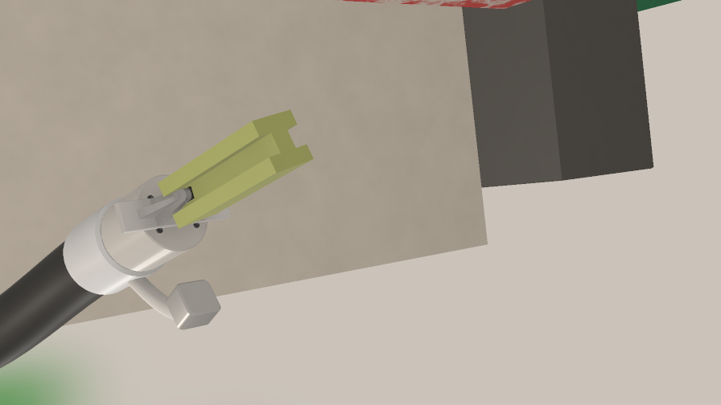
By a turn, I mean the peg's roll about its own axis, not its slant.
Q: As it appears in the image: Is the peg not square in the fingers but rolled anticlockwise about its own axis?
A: Yes
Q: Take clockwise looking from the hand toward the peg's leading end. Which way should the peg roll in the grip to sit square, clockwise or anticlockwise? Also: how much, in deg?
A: 11° anticlockwise
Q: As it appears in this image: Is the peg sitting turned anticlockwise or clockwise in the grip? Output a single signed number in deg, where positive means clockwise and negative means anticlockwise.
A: -11
